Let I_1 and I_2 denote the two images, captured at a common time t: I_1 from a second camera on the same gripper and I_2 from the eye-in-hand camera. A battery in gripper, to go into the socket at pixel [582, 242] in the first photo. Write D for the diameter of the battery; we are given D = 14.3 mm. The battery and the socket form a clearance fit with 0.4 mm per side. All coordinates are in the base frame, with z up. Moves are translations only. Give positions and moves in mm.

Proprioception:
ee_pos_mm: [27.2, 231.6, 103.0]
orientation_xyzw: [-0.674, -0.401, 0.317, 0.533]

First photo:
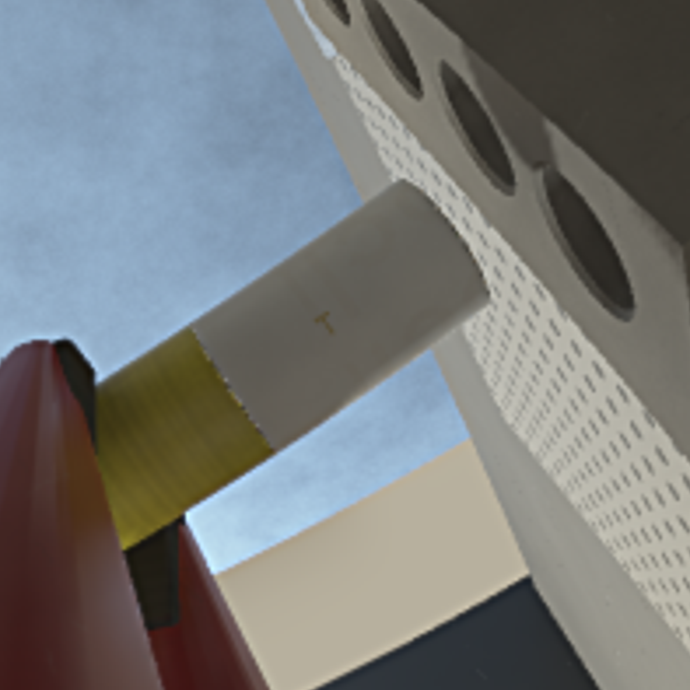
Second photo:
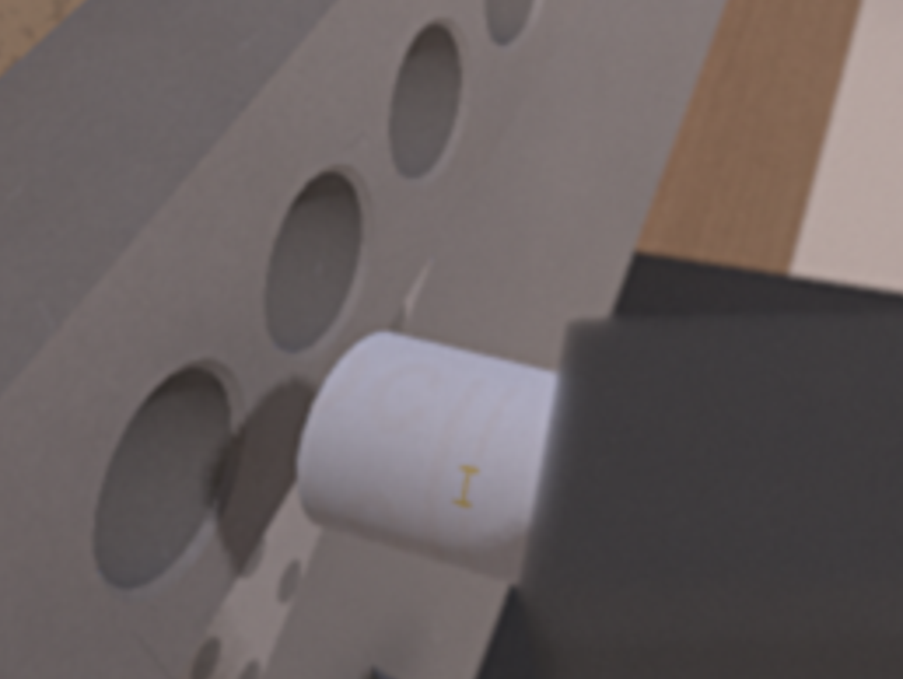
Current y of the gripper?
231.6
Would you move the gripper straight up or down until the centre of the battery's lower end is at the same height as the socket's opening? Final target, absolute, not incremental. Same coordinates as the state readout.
[27.2, 231.6, 93.2]
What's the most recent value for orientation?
[-0.674, -0.401, 0.317, 0.533]
